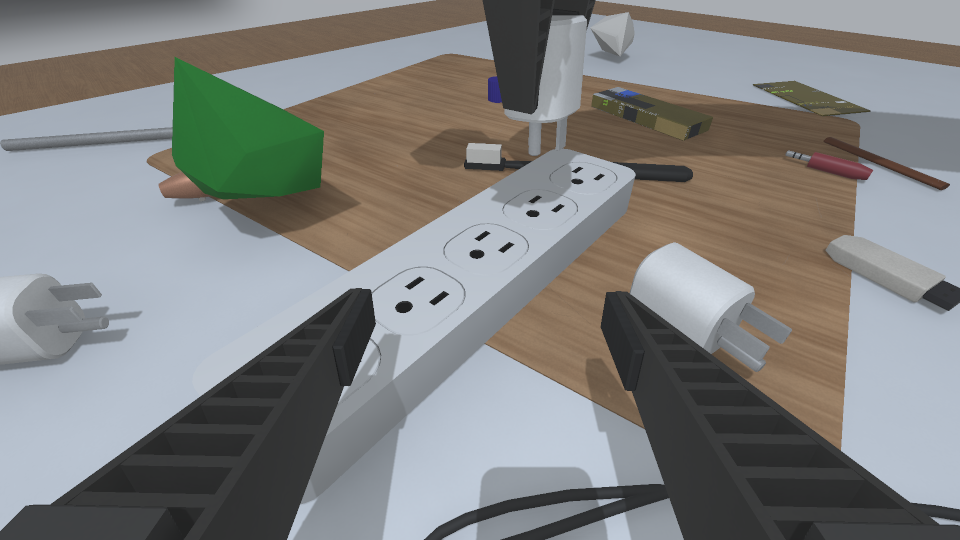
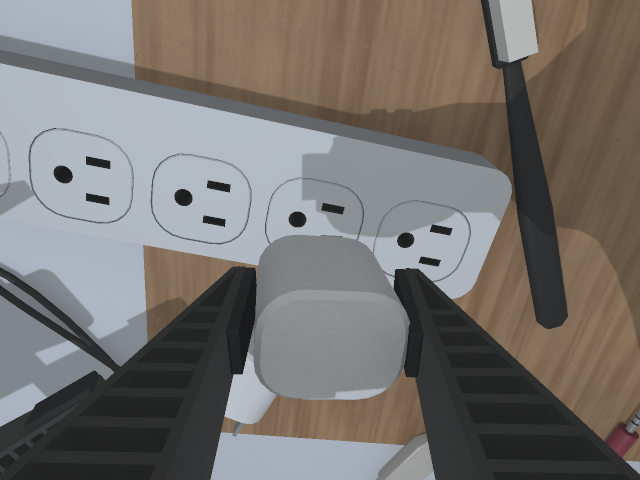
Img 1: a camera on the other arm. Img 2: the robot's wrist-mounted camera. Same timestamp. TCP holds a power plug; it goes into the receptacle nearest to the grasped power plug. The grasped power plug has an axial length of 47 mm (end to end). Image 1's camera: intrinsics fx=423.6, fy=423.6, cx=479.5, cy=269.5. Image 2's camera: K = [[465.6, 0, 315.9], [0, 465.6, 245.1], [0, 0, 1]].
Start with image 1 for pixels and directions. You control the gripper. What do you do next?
Tilt the power plug's back end 3° right and 6° toward the camera, pivoting on its tip. Roll it 6° clockwise, as seen from its back end. Move the power plug 1.7 mm right and 0.7 mm away from the camera. Then slide it straight in.
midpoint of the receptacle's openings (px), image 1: (540, 208)
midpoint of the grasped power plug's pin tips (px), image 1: (541, 150)
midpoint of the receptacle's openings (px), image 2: (314, 222)
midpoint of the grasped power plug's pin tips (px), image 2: (311, 257)
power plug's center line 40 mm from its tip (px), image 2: (328, 331)
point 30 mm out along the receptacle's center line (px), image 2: (315, 263)
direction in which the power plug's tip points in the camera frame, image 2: [-0.10, -0.36, 0.93]
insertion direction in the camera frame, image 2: [-0.02, -0.44, 0.90]
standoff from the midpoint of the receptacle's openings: 28.5 mm
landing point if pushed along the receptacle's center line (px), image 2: (310, 219)
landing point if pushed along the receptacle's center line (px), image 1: (536, 208)
